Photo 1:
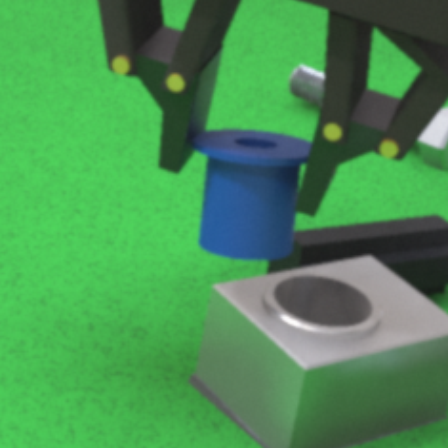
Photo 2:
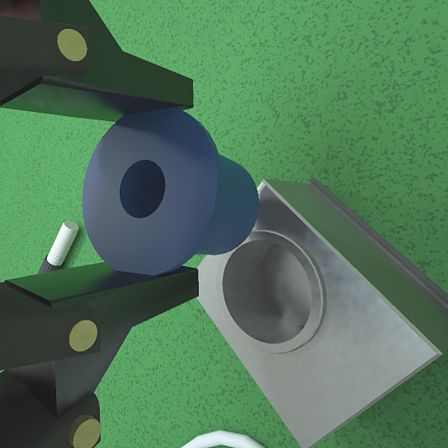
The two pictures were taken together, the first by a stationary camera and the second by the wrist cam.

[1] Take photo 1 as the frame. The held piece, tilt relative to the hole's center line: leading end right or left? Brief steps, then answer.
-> Leading end at (245, 246)
20 mm back along its center line: (252, 175)
If it were straight, that would be at (258, 180)
The difference has a component of 6.8 px left
At about 3.67 px/mm, that's 6.8 / 3.67 = 1.9 mm
Its tail end leans asin(1.9 / 20) = 5° that way, so its leading end points right
Final answer: Right
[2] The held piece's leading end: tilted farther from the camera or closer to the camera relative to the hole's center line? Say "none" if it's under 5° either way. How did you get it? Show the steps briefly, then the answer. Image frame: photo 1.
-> Leading end at (245, 246)
20 mm back along its center line: (252, 175)
If it were straight, that would be at (258, 180)
The difference has a component of 5.1 px farther from the camera
At about 1.49 px/mm, that's 5.1 / 1.49 = 3.4 mm
Its tail end leans asin(3.4 / 20) = 10° that way, so its leading end points closer to the camera
Final answer: Closer
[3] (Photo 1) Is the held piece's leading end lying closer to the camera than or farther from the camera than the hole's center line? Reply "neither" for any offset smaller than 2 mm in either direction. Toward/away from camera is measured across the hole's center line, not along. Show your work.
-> Photo 1: leading end at (245, 246), hole at (323, 300)
Photo 2: leading end at (213, 205), hole at (263, 291)
Let g be the gap along the axis, d the offset away from photo 1's camera, and s the offset to the right in photo 1
s ≈ -24.3 mm
In photo 1 it looks 10.1 mm out along the axis: 0.88 g + 0.47 d + 0.02 s = 10.1
In photo 2 it looks 5.3 mm out along the axis: 0.55 g - 0.81 d + 0.21 s = 5.3
Solving: g = 13.9 mm, d = -3.4 mm
Final answer: Closer
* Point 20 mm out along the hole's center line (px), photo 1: (336, 237)
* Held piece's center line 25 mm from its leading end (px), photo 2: (154, 191)
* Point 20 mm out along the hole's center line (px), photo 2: (218, 304)
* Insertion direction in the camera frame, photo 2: [0.68, 0.01, 0.74]
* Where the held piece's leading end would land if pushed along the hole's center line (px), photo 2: (242, 206)
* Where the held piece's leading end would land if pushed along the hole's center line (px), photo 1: (236, 290)
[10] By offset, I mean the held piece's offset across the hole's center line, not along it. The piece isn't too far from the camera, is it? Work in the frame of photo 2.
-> Yes, it is.
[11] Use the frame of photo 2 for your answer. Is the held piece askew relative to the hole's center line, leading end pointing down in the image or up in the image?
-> Down
